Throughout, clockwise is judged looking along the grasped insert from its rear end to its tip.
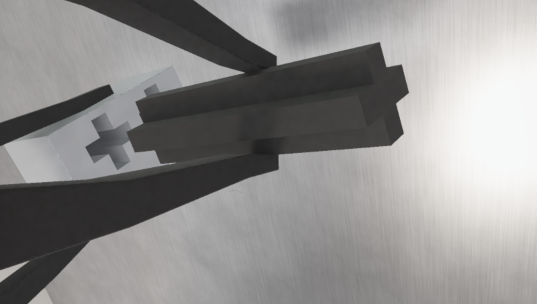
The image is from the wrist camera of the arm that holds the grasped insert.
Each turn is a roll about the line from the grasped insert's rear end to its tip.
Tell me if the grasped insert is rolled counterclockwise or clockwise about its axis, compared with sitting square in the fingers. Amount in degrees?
Counterclockwise, 24°
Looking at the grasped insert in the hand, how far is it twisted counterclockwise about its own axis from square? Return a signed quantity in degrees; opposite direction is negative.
24
